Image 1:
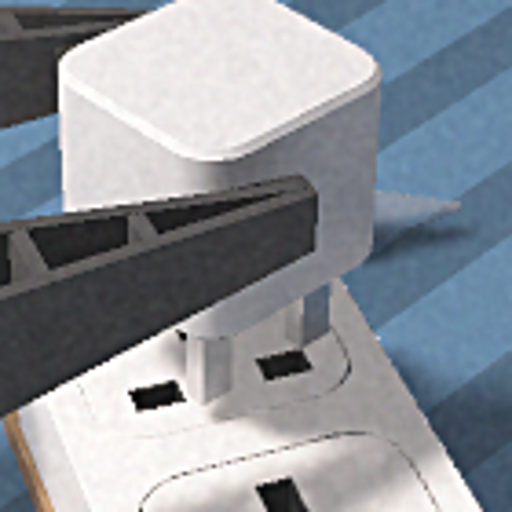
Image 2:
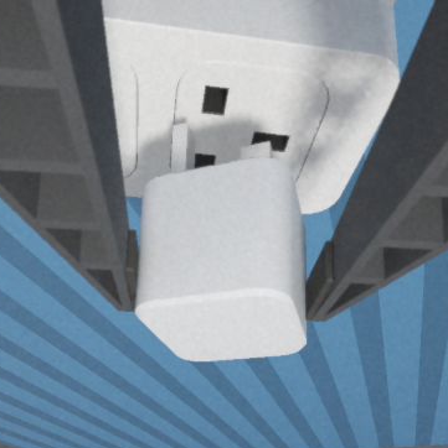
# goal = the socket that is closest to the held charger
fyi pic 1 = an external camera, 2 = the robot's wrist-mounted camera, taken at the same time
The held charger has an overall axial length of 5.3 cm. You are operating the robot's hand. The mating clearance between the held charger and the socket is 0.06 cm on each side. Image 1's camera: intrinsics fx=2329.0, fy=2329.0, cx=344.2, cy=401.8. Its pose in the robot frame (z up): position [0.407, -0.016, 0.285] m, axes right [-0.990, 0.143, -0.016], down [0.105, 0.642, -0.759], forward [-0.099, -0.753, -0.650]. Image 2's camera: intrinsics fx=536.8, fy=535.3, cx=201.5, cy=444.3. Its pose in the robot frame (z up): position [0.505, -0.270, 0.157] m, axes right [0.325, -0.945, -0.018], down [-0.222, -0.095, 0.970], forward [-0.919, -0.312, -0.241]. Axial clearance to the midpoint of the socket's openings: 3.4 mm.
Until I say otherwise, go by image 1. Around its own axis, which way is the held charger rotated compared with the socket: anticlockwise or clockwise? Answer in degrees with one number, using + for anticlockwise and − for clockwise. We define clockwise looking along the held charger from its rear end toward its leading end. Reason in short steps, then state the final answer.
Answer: Across its leading end, its midline runs from (154, 375) to (280, 304)
Matched to the socket, that would run from (136, 355) to (299, 323)
So it's rolled about 25° anticlockwise
=> +25

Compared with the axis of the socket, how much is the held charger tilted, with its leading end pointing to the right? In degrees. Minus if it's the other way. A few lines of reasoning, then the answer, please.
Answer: Leading end at (218, 339)
50 mm back along its center line: (220, 81)
If it were straight, that would be at (202, 83)
The difference has a component of 18.4 px to the right
At about 6.59 px/mm, that's 18.4 / 6.59 = 2.8 mm
Its rear end leans asin(2.8 / 50) = 3° that way, so its leading end points to the left
=> -3

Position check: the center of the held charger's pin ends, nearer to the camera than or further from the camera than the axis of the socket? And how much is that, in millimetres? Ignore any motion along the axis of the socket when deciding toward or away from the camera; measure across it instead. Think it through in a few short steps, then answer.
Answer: Image 1: leading end at (218, 339), socket at (203, 346)
Image 2: leading end at (230, 153), socket at (243, 139)
Let g be the gap along the axis, d the offset away from image 1's camera, and s the offset to the right in image 1
s ≈ 2.6 mm
In image 1 it looks 1.0 mm out along the axis: 0.78 g + 0.63 d = 1.0
In image 2 it looks -3.6 mm across the axis (right is positive): 0.89 d - 0.45 s = -3.6
Solving: g = 3.5 mm, d = -2.7 mm
=> Nearer, 2.7 mm
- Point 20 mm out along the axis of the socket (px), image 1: (196, 250)
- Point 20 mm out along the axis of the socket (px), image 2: (243, 201)
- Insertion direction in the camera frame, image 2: [0.02, -0.97, 0.24]
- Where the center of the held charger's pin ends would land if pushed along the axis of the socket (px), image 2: (230, 143)
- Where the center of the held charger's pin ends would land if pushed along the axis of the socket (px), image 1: (219, 355)
